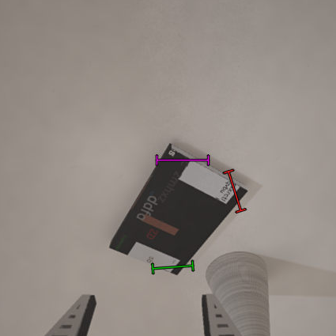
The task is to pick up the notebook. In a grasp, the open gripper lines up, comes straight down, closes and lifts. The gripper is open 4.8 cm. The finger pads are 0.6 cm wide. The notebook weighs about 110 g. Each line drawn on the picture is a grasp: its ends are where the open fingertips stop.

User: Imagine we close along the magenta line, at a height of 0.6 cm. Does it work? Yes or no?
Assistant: No
